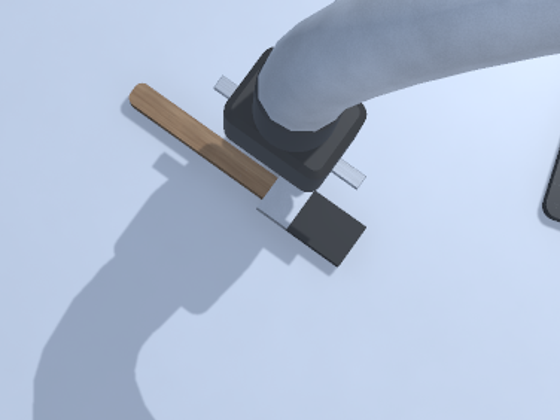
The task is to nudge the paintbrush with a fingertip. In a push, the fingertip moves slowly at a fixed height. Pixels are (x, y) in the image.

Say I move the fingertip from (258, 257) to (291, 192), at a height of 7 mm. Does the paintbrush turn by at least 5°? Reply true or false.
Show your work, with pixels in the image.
In the image, it goes mostly up.
The center of mass is at (257, 180).
The push's line passes right of the center of mass.
Pushing up, right of the center of mass, turns it counterclockwise.
Answer: true
